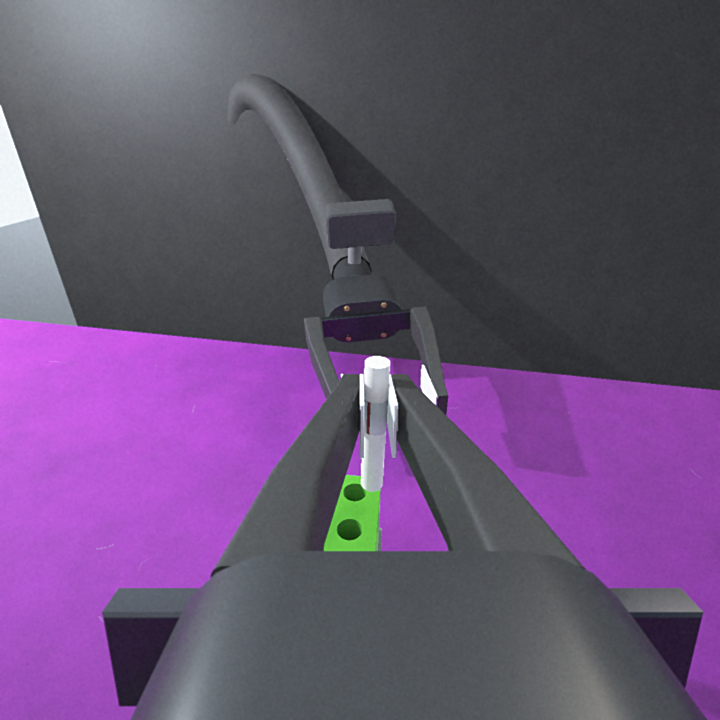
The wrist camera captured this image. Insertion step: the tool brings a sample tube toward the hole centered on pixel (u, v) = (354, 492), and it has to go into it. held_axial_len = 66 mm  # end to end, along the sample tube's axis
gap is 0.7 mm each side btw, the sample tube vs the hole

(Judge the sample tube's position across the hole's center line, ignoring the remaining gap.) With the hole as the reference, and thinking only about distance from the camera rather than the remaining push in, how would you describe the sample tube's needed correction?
Further from the camera
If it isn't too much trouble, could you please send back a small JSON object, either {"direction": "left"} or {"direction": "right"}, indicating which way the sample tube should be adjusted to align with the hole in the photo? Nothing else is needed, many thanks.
{"direction": "left"}
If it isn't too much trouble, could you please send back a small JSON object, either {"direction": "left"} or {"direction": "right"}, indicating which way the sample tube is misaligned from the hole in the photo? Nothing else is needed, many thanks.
{"direction": "right"}
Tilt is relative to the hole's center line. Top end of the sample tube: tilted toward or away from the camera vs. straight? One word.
away
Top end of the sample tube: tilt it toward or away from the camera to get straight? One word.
toward
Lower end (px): (371,484)
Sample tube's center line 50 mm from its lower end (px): (376,395)
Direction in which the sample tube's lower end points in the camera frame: [-0.02, 0.88, 0.47]
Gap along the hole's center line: 9.1 mm
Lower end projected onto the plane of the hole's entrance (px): (371,498)
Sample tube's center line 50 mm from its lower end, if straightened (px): (374,397)
